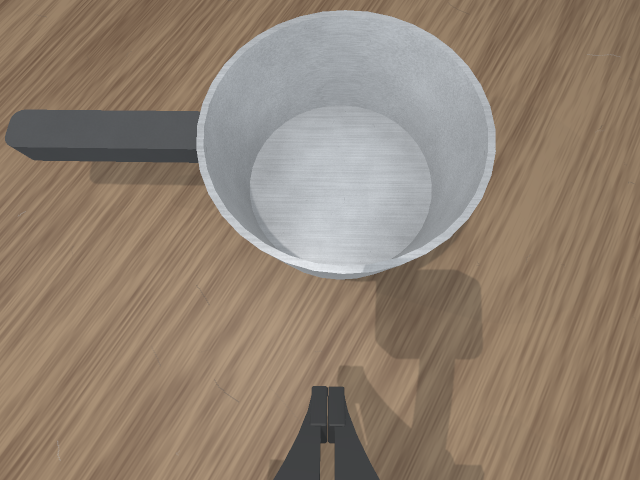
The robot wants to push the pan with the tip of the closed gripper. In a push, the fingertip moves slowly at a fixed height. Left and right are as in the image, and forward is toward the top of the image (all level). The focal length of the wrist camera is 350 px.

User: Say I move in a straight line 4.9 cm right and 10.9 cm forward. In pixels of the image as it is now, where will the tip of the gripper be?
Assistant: (426, 153)

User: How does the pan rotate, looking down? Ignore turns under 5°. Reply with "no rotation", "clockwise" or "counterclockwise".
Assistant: counterclockwise
